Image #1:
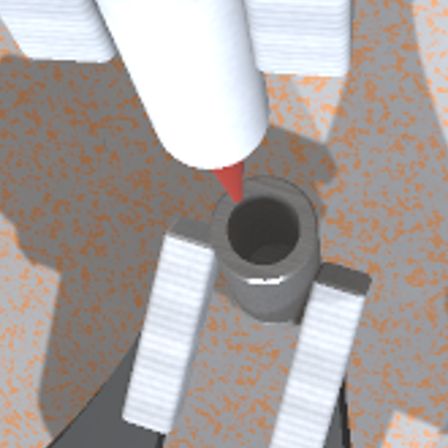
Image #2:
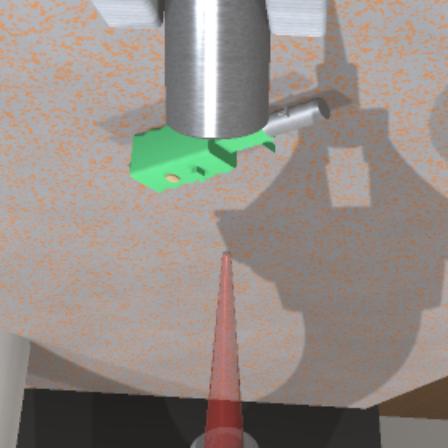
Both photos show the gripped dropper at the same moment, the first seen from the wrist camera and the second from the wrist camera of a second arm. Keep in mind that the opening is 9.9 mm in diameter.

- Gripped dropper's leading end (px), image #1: (237, 197)
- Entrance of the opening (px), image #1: (263, 228)
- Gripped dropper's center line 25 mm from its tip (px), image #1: (220, 141)
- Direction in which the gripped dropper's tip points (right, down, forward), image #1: [0.01, 0.32, 0.95]
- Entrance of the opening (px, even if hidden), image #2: (217, 121)
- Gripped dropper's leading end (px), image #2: (226, 252)
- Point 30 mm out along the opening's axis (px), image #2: (215, 304)
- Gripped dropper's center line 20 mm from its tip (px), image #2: (225, 368)
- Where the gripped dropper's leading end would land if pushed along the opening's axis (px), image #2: (228, 124)
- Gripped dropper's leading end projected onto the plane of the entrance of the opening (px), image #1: (248, 232)
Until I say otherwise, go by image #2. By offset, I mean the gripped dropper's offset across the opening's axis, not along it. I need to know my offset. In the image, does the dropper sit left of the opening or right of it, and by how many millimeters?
Right of it, 2 mm
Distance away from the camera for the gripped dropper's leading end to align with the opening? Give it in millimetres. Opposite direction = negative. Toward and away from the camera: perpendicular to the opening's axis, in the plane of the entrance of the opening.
1
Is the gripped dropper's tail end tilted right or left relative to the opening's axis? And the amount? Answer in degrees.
0°
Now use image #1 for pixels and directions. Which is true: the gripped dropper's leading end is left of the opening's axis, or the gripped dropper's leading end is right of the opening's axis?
Left
